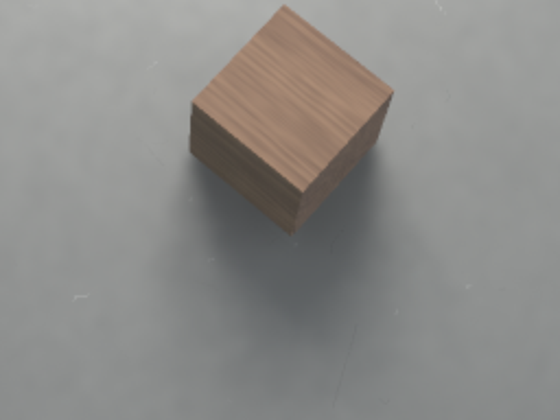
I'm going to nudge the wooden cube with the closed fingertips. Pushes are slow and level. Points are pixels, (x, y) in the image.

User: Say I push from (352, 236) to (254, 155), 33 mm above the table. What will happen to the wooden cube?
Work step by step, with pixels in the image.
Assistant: In the image, it goes mostly left.
The center of mass is at (287, 122).
The push's line passes below the center of mass.
Pushing left, below the center of mass, turns it clockwise.
Answer: It slides, and turns clockwise by about 40° (seen from above).
